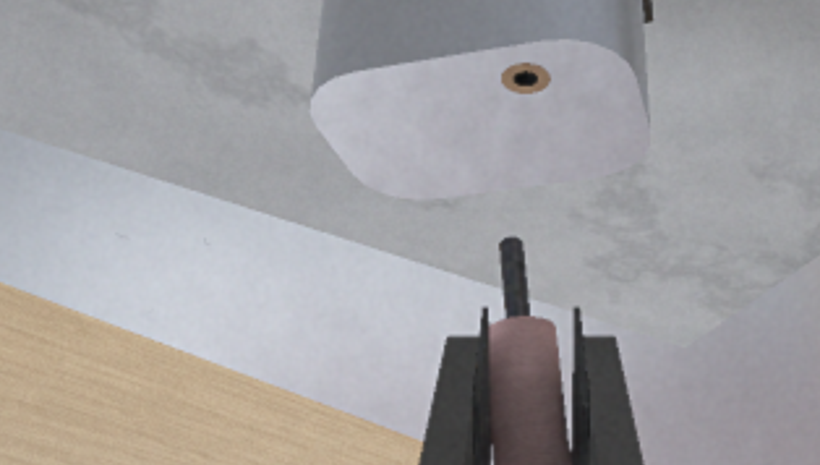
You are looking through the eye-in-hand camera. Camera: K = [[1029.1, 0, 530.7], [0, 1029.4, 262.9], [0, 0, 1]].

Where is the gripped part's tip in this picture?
(510,240)

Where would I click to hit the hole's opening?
(525,78)

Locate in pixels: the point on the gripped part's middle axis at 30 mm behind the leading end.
(530,445)

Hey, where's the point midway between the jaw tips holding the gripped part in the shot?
(531,387)

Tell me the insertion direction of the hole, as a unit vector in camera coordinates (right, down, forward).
[0.00, -0.89, 0.46]

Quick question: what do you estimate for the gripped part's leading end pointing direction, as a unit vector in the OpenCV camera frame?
[-0.09, -0.89, 0.44]

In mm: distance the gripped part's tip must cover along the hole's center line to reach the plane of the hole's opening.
27.9 mm

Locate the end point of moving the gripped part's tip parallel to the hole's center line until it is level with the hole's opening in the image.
(512,81)

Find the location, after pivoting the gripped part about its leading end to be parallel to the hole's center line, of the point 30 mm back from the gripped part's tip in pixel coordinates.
(508,445)

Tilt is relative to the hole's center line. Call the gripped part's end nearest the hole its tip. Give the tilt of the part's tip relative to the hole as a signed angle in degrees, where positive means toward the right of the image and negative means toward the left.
-5°

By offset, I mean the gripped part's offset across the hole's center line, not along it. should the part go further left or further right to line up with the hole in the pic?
further right

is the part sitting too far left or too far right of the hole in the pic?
too far left

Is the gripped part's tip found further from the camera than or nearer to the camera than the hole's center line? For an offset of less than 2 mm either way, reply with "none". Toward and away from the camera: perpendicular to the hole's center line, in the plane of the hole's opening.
none
